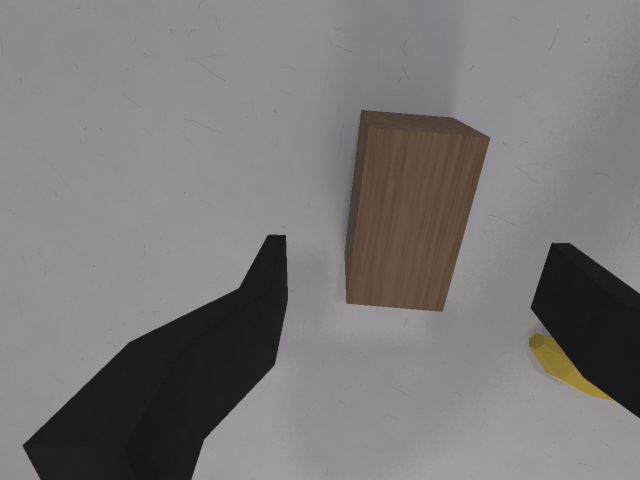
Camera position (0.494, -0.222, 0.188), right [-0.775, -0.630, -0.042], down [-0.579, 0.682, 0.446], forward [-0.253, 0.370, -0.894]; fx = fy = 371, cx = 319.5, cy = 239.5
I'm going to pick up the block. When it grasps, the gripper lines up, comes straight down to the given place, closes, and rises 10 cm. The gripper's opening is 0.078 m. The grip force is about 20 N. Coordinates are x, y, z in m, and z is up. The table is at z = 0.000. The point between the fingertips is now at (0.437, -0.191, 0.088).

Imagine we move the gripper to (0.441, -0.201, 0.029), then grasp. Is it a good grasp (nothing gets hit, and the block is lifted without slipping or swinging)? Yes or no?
Yes

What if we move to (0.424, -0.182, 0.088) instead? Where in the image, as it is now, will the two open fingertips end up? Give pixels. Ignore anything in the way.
(301, 308) and (541, 316)

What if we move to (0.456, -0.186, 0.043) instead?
(257, 196) and (447, 201)
